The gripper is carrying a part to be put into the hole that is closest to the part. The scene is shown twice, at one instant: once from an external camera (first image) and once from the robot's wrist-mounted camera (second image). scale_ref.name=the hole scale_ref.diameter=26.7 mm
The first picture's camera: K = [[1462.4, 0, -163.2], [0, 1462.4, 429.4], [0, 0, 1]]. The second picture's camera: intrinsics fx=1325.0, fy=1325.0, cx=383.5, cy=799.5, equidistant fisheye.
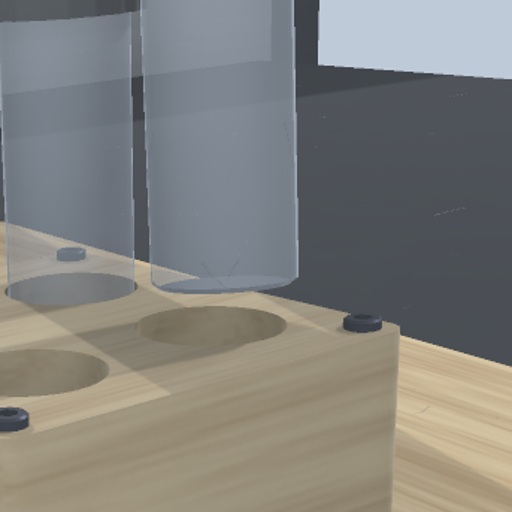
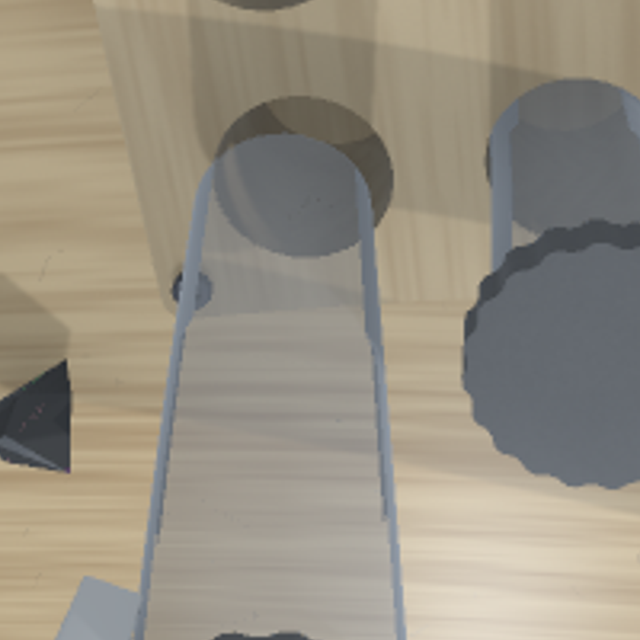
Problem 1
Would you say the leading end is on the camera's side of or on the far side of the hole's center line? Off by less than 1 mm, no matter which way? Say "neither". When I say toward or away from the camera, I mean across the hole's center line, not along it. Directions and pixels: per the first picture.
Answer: neither

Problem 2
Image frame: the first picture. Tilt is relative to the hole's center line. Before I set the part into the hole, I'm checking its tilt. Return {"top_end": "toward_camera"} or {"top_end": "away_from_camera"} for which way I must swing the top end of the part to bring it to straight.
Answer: {"top_end": "toward_camera"}

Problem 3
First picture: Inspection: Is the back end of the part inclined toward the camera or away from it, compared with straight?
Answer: The back end is inclined 6° away from the camera.

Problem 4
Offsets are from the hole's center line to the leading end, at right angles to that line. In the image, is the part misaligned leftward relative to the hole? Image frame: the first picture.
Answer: No

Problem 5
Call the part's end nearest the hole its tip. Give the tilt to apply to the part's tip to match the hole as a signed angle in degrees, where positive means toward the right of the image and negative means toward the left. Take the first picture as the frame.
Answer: -2°

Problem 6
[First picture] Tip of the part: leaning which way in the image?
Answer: Right
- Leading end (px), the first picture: (224, 284)
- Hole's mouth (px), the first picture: (209, 325)
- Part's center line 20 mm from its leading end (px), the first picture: (221, 169)
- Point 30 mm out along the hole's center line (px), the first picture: (210, 157)
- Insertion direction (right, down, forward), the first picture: [0.08, 0.94, 0.32]
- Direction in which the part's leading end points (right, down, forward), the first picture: [0.08, 0.97, 0.21]
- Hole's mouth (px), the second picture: (302, 179)
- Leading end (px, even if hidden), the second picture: (282, 209)
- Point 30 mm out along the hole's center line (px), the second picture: (275, 270)
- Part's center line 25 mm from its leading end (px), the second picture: (279, 296)
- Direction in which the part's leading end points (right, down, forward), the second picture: [-0.04, -0.79, 0.61]
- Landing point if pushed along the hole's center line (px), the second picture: (289, 188)
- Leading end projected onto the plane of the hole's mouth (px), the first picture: (224, 326)

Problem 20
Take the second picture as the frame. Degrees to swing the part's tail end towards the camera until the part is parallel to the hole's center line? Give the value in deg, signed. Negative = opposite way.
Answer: 0
